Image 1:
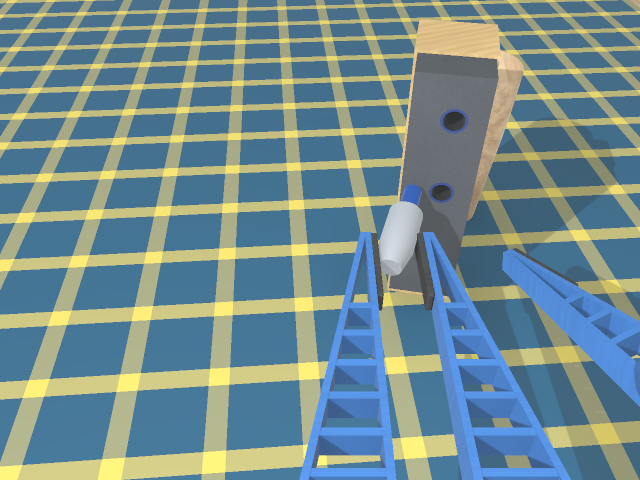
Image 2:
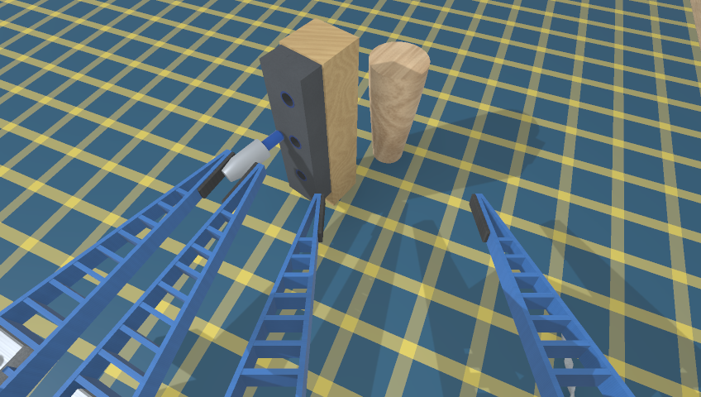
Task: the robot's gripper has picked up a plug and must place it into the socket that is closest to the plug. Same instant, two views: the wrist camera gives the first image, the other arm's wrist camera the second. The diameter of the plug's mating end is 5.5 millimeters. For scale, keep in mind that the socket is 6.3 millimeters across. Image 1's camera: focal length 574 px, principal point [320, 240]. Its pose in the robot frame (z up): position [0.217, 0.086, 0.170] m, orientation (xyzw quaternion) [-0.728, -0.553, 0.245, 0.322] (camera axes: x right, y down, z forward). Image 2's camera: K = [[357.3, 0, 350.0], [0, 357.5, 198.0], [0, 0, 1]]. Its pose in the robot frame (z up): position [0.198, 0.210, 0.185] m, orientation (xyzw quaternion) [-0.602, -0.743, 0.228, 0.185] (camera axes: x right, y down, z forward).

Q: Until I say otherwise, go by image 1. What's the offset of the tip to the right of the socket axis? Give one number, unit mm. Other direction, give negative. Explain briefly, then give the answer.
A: Tip at [413, 189], socket at [441, 192]
Gap along the axis ≈ 0.5 mm
Pushed straight in, it lands at [413, 188]
Its miss has a component of 28.0 px left
Scale that way ≈ 3.24 px/mm
Offset = 28.0 / 3.24 = 8.6 mm
Final answer: -8.6
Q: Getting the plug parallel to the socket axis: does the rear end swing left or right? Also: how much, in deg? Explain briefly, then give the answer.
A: Tip at [413, 189]
30 mm back along its center line: [392, 260]
If it were straight, that would be at [406, 254]
The difference has a component of 13.8 px left
At about 3.63 px/mm, that's 13.8 / 3.63 = 3.8 mm
Its rear end leans asin(3.8 / 30) = 7° that way, so its tip points right
Final answer: right, 7°
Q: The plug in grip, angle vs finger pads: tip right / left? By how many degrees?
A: right, 18°
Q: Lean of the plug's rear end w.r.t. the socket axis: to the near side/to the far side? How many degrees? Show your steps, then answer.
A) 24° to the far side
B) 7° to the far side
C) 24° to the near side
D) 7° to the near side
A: Tip at [413, 189]
30 mm back along its center line: [392, 260]
If it were straight, that would be at [406, 254]
The difference has a component of 8.8 px to the far side
At about 2.61 px/mm, that's 8.8 / 2.61 = 3.4 mm
Its rear end leans asin(3.4 / 30) = 7° that way, so its tip points to the near side
Final answer: B
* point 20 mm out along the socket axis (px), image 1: [439, 234]
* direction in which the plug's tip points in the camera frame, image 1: [0.30, -0.72, 0.62]
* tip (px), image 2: [281, 133]
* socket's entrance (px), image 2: [295, 142]
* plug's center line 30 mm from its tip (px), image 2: [230, 172]
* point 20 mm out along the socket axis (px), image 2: [264, 168]
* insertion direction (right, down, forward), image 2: [0.62, -0.65, 0.44]
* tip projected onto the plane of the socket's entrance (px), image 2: [281, 133]
